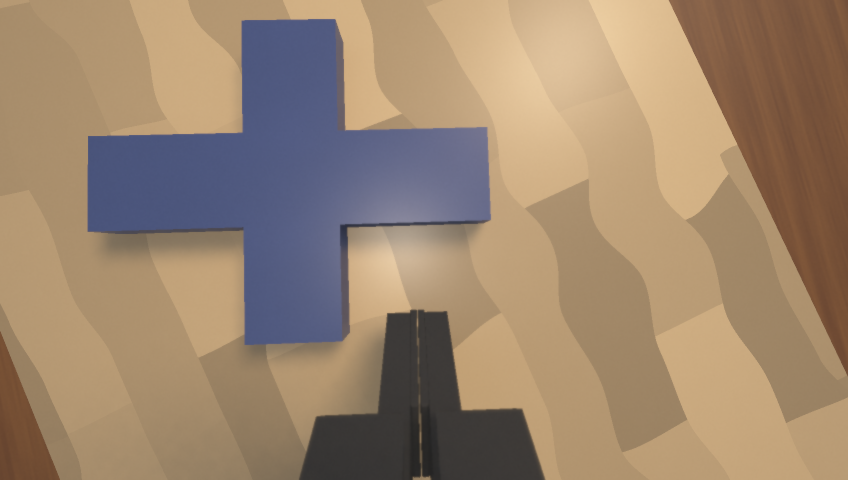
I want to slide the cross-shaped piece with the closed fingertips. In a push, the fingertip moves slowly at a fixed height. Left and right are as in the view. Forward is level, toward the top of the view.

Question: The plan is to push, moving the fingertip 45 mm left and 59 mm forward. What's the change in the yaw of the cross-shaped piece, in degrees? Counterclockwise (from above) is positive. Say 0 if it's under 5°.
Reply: 0

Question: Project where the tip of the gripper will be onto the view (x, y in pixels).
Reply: (267, 142)

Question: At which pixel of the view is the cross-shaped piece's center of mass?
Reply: (297, 182)

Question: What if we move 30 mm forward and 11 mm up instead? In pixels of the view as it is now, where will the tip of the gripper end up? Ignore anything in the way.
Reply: (418, 237)

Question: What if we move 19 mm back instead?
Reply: (417, 406)
